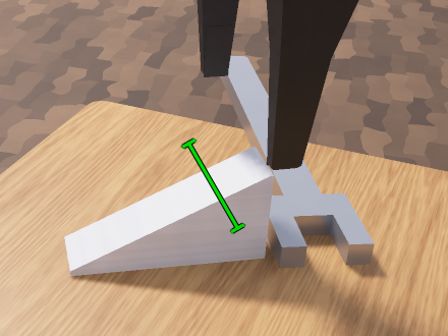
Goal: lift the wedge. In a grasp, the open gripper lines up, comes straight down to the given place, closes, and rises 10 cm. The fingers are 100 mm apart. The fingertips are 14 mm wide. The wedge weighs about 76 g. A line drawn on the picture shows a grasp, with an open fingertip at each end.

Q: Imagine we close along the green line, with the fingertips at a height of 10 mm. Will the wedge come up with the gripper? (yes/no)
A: no
